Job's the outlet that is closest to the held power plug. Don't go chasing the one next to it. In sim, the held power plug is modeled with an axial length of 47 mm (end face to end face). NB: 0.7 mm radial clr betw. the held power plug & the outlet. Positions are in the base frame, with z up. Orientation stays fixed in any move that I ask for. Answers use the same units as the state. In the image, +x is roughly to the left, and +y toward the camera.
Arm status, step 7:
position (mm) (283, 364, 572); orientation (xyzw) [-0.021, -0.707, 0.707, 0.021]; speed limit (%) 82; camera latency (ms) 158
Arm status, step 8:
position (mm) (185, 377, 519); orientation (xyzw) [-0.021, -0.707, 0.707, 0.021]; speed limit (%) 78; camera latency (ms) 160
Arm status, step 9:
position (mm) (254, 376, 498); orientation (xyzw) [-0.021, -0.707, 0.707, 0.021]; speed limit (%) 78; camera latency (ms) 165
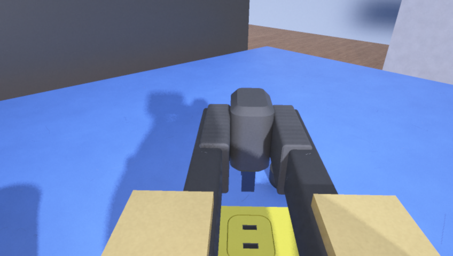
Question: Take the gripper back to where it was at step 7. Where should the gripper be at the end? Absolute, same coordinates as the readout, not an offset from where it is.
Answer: (283, 364, 572)
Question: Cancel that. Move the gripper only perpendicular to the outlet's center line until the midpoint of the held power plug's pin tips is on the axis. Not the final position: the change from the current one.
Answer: (-3, 3, 0)
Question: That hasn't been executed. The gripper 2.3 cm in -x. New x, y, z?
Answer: (231, 376, 498)
